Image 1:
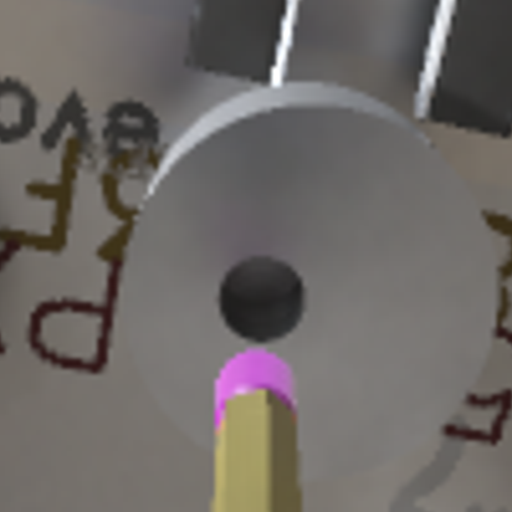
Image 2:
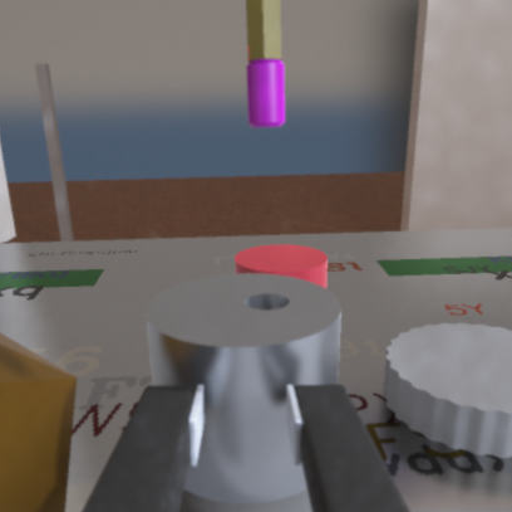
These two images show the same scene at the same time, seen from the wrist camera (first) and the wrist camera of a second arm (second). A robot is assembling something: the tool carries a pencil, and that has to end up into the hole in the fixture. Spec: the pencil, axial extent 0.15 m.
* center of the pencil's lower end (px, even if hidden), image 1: (256, 385)
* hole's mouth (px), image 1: (262, 299)
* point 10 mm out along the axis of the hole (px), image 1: (262, 312)
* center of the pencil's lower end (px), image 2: (266, 127)
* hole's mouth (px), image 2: (267, 301)
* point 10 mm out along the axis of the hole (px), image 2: (267, 266)
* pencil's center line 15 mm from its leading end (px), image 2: (264, 60)
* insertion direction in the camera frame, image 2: [0.02, 0.93, 0.37]
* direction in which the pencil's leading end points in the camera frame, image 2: [0.04, 0.96, 0.29]
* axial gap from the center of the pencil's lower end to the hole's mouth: 45 mm
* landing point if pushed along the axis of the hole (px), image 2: (268, 297)
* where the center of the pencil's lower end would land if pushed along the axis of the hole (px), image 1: (255, 318)
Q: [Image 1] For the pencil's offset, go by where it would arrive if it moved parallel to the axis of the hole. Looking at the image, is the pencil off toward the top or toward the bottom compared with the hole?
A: It's off toward the bottom of the image.
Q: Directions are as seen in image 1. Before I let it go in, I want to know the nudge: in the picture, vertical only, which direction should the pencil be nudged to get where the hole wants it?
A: Up
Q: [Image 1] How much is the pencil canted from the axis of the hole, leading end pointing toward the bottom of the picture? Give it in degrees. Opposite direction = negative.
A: -5.0
